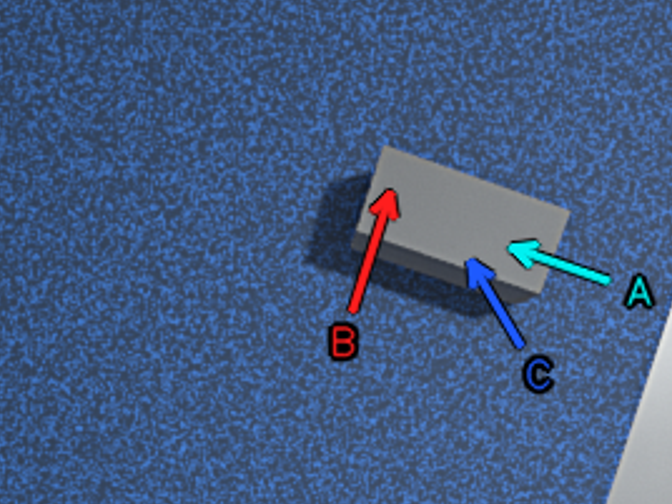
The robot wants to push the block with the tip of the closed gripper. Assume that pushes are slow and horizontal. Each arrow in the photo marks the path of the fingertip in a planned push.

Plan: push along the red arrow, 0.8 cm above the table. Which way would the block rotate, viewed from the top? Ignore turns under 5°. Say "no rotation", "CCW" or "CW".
CW
